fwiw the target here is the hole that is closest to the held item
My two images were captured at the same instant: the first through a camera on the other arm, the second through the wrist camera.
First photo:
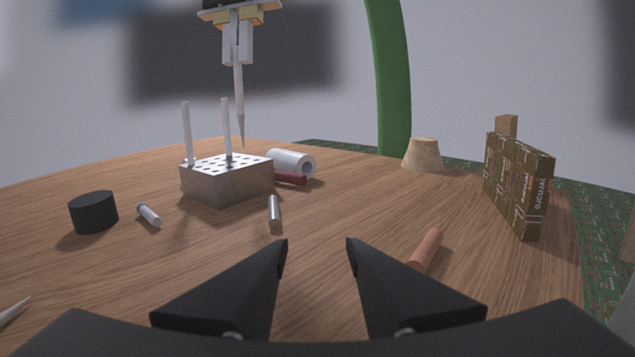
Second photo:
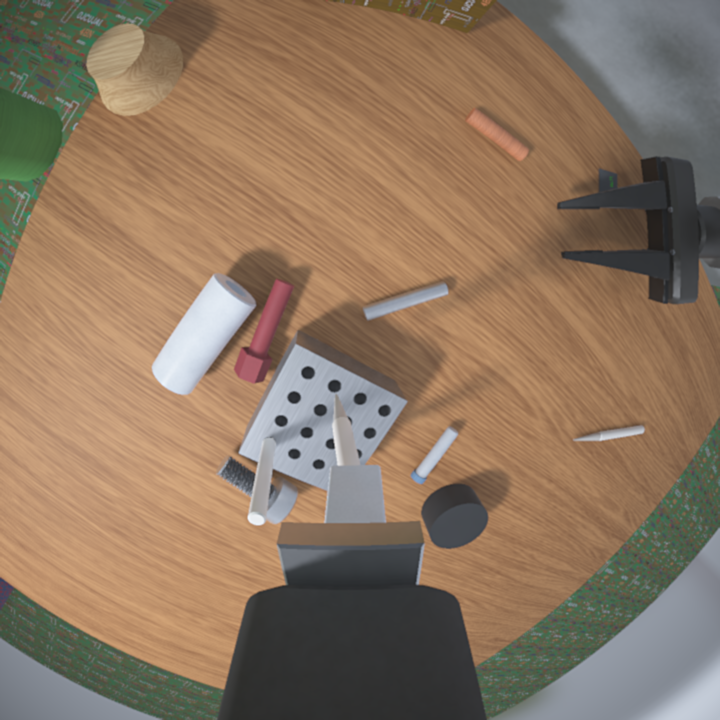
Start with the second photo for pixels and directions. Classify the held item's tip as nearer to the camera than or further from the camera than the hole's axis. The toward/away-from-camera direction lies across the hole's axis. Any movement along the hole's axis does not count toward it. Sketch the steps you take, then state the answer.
The second photo: leading end at [336, 395], hole at [334, 386]
The first photo: leading end at [243, 147], hole at [243, 163]
Let g be the gap along the axis, d the offset away from the second photo's camera, and s the offset to the right in the second photo
s ≈ 0.1 mm
In the second photo it looks 5.6 mm out along the axis: 0.38 g + 0.92 d = 5.6
In the first photo it looks 18.6 mm out along the axis: 0.98 g + 0.06 d - 0.21 s = 18.6
Solving: g = 19.1 mm, d = -1.8 mm
Answer: nearer
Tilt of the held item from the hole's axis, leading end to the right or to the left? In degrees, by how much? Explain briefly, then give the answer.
Leading end at [336, 395]
50 mm back along its center line: [343, 437]
If it were straight, that would be at [343, 436]
The difference has a component of 0.2 px to the right
At about 2.09 px/mm, that's 0.2 / 2.09 = 0.1 mm
Its rear end leans asin(0.1 / 50) = 0° that way
Answer: 0°
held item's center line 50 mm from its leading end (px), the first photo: [239, 103]
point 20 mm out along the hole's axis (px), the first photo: [242, 146]
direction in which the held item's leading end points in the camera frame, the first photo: [0.04, 0.96, 0.29]
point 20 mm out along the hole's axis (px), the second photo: [336, 398]
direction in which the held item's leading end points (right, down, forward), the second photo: [-0.12, -0.31, 0.94]
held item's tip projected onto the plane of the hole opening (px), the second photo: [334, 383]
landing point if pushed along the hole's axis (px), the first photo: [245, 163]
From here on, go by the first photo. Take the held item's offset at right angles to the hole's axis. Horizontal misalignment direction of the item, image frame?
right
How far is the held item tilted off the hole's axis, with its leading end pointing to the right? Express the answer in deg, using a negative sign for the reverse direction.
0
